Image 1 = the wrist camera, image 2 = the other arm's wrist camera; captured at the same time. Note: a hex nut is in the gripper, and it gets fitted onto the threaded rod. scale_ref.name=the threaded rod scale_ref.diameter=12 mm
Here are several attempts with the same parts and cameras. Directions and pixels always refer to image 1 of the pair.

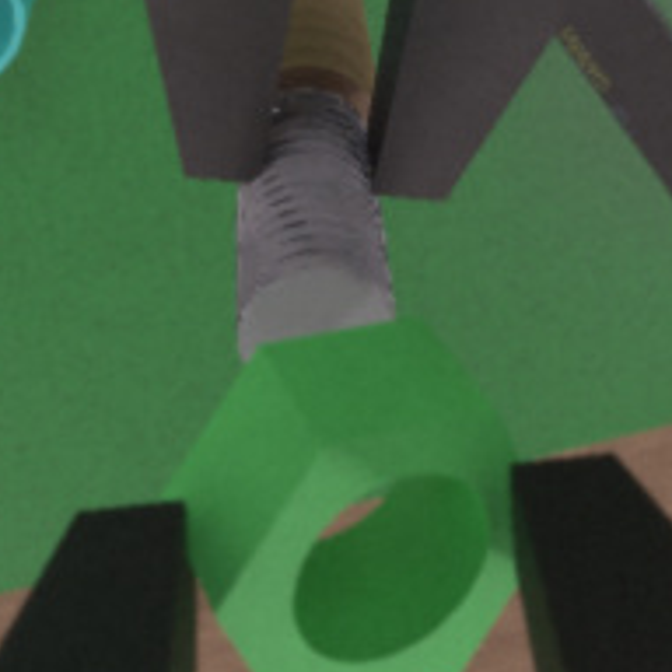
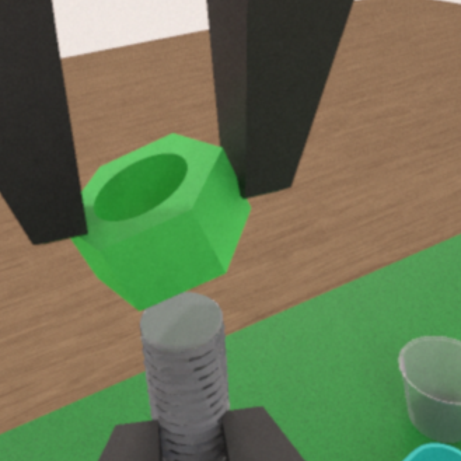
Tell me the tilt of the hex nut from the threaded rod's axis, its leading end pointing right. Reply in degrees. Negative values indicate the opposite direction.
-20
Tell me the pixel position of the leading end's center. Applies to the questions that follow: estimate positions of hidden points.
(325, 457)
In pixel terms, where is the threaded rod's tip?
(317, 338)
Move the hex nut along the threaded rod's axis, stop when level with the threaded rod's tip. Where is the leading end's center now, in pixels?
(317, 339)
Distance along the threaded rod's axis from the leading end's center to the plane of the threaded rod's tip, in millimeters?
11.9 mm

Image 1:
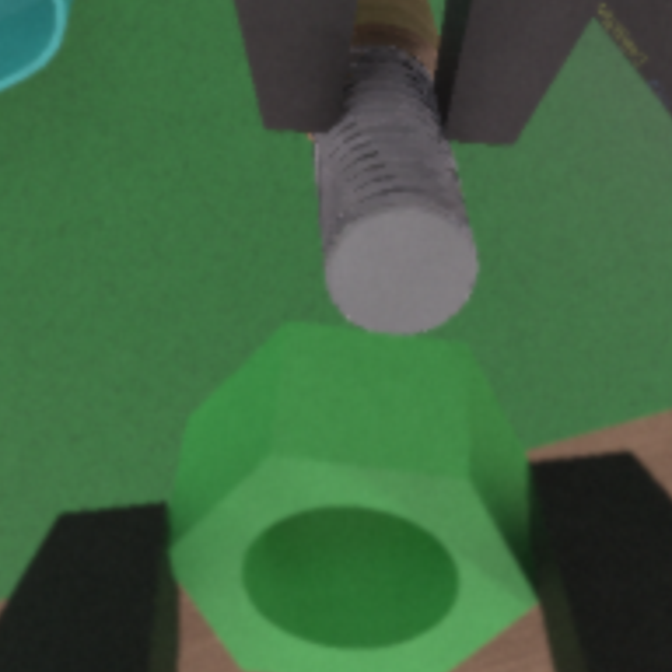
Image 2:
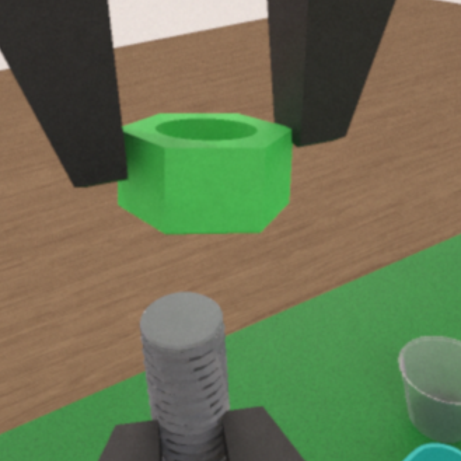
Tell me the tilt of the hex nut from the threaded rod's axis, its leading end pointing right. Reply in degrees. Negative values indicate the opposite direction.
8
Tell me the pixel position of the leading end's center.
(359, 436)
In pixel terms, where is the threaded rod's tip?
(402, 273)
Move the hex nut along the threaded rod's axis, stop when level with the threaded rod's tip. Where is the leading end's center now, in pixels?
(343, 279)
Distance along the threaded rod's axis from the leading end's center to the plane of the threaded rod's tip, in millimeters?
16.8 mm
